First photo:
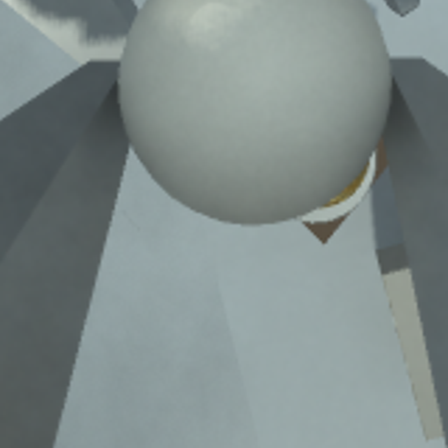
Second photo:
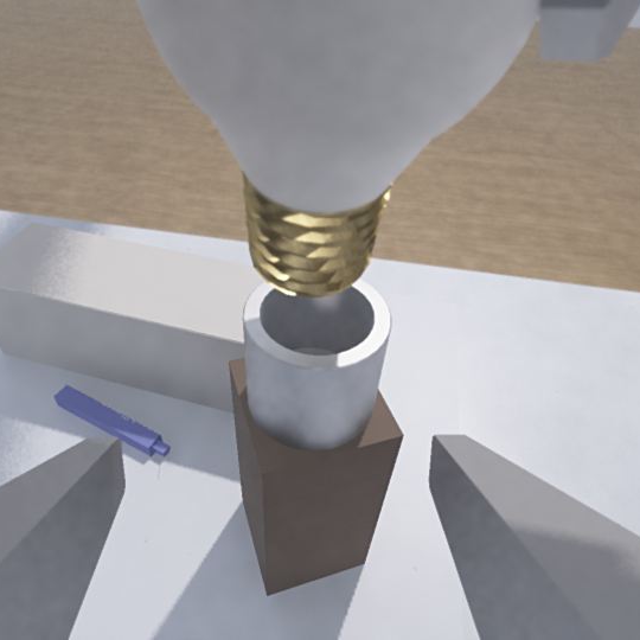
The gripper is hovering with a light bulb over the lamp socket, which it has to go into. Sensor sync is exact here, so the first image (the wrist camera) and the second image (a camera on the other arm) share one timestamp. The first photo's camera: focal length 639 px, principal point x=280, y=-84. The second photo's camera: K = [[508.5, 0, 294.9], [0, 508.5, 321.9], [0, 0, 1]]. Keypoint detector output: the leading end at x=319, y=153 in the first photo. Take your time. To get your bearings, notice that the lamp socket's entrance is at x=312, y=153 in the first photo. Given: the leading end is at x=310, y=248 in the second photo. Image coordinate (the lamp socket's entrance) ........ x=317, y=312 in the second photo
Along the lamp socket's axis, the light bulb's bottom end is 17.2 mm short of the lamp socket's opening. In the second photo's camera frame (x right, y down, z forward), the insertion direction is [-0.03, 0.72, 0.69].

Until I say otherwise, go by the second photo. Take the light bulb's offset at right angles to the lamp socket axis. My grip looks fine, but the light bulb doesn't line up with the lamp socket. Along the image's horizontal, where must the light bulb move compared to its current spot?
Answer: To the right of it.
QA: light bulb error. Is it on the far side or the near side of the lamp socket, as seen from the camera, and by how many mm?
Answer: Far side, 0.8 mm
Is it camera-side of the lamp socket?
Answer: No.
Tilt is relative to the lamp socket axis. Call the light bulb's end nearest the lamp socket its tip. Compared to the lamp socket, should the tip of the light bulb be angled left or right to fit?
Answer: Right.
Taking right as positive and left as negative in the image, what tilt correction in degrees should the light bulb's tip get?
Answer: 2°
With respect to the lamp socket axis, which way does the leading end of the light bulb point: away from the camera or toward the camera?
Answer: away
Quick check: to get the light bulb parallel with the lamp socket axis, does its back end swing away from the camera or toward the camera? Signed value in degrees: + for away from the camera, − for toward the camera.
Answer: 17
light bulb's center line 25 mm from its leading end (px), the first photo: x=296, y=125
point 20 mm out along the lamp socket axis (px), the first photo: x=308, y=155
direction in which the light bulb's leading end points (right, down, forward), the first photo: [0.25, 0.54, 0.80]
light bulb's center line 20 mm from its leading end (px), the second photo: x=316, y=178
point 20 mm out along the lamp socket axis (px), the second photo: x=322, y=240
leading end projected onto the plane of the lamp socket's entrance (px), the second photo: x=306, y=309
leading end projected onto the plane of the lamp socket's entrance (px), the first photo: x=322, y=152
